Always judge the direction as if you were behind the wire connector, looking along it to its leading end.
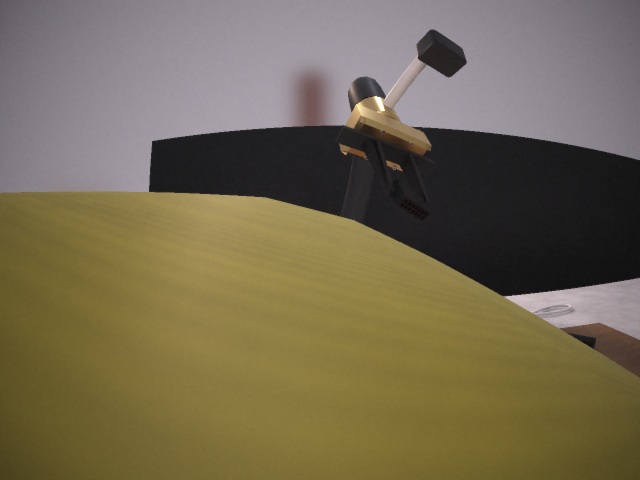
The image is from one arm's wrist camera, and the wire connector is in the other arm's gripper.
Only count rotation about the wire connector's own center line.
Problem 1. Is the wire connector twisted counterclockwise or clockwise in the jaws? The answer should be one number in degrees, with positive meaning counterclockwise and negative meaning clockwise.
13.1
